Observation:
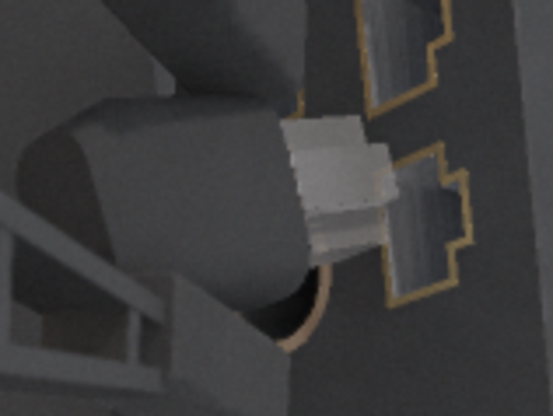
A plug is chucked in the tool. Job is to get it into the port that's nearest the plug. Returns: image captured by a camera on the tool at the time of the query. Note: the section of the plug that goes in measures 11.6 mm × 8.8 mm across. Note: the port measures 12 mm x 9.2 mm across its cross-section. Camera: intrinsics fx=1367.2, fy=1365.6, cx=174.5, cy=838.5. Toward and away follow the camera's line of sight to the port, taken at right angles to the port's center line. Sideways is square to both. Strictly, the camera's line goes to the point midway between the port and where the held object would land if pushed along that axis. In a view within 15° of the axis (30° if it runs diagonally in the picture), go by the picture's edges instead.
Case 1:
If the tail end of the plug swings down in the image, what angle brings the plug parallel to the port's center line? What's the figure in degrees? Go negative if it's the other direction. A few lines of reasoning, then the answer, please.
Leading end at (350, 190)
30 mm back along its center line: (140, 218)
If it were straight, that would be at (125, 139)
The difference has a component of 73.8 px down in the image
At about 13.09 px/mm, that's 73.8 / 13.09 = 5.6 mm
Its tail end leans asin(5.6 / 30) = 11° that way, so its leading end points up in the image
=> -11

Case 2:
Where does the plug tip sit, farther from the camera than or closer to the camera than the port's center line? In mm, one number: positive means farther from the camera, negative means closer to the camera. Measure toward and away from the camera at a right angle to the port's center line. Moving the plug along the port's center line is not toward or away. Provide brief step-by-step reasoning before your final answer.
Leading end at (350, 190), port at (414, 227)
Gap along the axis ≈ 5.7 mm
Pushed straight in, it lands at (385, 198)
Its miss has a component of 35.7 px farther from the camera
Scale that way ≈ 7.82 px/mm
Offset = 35.7 / 7.82 = 4.6 mm
=> +4.6

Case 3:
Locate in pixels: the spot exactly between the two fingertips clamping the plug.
(246, 230)

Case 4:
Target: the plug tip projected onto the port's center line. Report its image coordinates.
(380, 219)

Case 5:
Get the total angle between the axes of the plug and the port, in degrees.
12°
